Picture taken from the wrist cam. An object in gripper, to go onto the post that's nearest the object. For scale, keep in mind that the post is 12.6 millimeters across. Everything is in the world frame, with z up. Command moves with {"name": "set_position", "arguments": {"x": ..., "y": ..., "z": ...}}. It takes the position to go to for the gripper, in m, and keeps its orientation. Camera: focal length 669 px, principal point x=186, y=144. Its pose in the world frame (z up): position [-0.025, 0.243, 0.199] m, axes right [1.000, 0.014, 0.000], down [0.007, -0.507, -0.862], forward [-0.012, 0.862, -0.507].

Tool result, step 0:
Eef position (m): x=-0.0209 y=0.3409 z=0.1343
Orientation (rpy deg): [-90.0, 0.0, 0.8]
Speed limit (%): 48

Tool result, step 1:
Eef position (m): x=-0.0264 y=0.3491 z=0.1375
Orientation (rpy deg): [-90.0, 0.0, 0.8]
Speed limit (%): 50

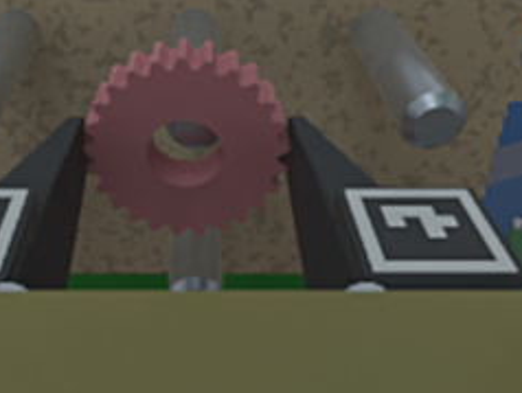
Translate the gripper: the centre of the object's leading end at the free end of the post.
{"name": "set_position", "arguments": {"x": -0.0244, "y": 0.3506, "z": 0.1375}}
